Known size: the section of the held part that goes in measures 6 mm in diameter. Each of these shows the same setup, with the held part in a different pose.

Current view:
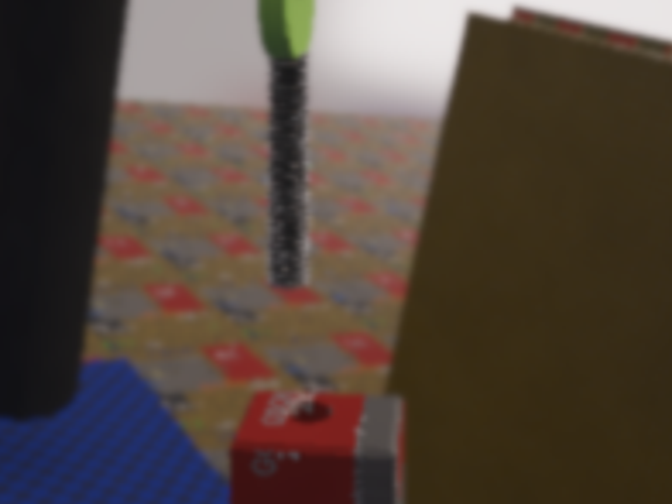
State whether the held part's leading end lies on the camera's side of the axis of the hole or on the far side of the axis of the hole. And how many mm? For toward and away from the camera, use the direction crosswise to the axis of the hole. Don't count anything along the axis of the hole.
Camera's side, 2.1 mm
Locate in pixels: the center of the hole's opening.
[308, 411]

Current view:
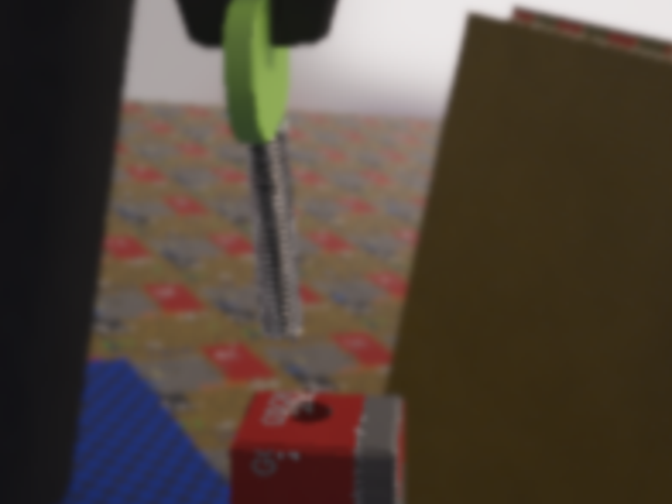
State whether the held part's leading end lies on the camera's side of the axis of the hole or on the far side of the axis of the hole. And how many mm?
Far side, 1.2 mm
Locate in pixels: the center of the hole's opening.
[308, 411]

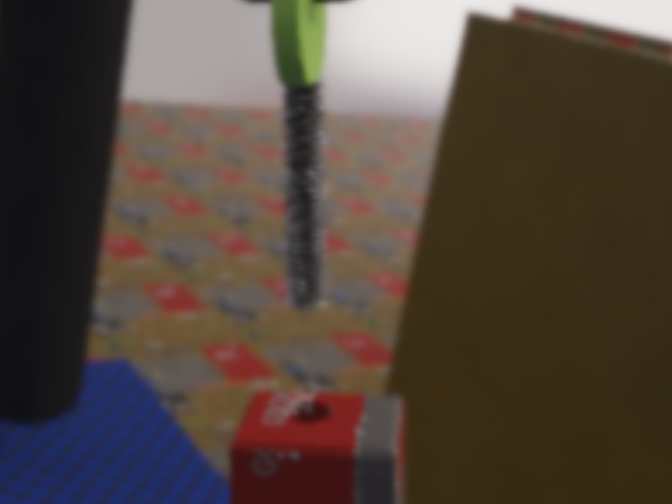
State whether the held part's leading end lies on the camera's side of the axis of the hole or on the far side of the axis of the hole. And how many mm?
0.0 mm
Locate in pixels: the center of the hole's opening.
[308, 411]

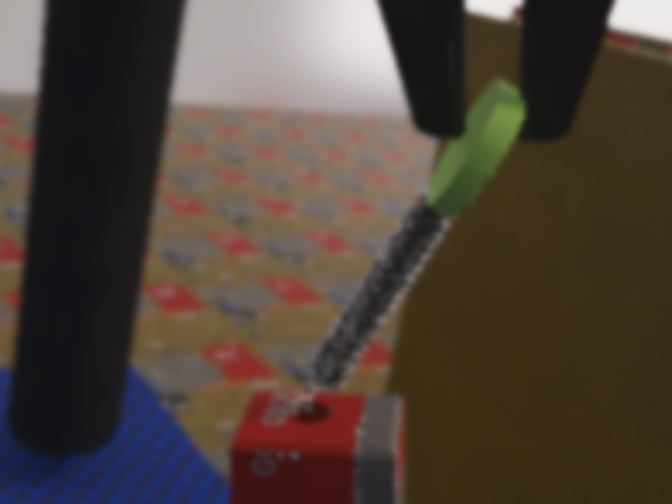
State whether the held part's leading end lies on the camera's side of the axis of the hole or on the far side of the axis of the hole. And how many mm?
Far side, 2.3 mm
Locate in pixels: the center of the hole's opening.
[308, 411]

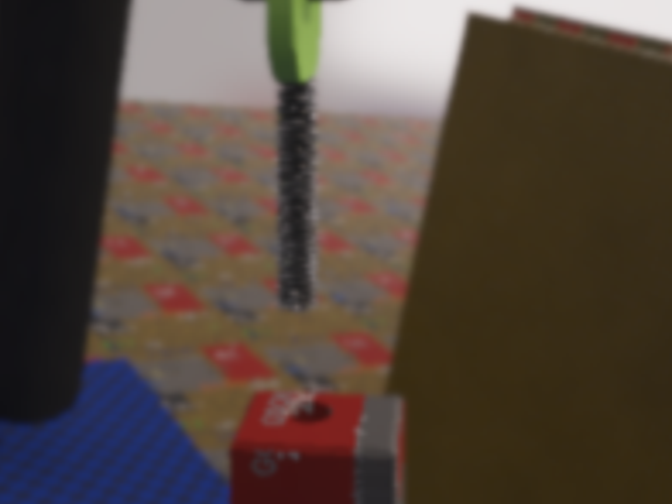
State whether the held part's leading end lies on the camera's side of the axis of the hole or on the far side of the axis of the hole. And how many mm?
Camera's side, 1.7 mm
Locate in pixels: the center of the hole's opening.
[308, 411]

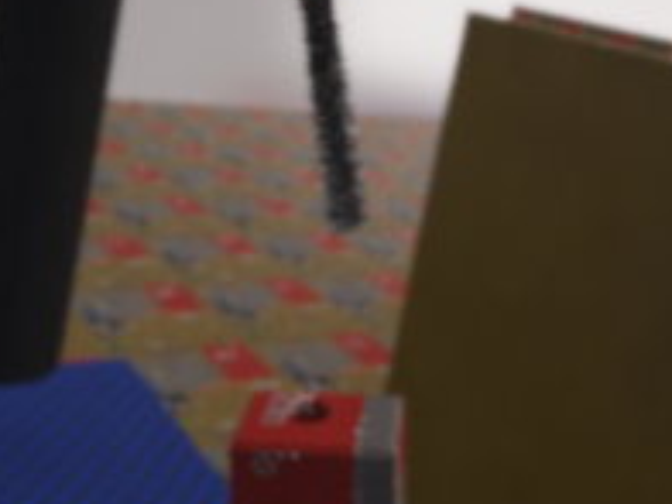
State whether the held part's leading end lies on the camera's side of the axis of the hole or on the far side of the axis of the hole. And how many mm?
Camera's side, 5.1 mm
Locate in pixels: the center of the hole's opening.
[308, 411]

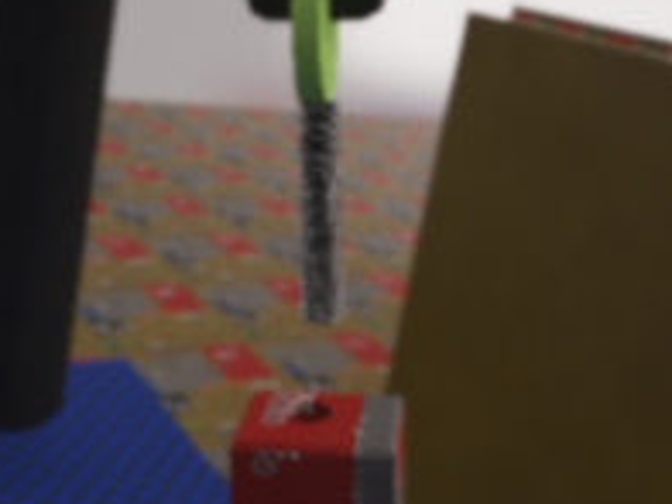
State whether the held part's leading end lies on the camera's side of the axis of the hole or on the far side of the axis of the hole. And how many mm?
Far side, 0.9 mm
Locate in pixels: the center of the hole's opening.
[308, 411]

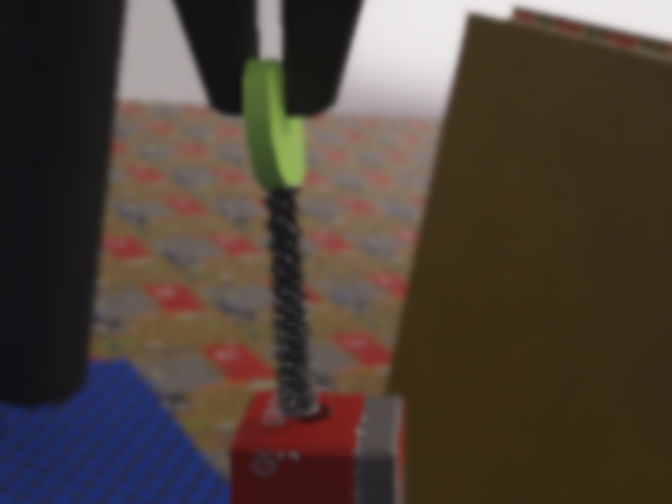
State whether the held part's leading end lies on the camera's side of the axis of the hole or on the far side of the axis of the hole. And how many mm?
Camera's side, 4.3 mm
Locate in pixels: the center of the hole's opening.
[308, 411]
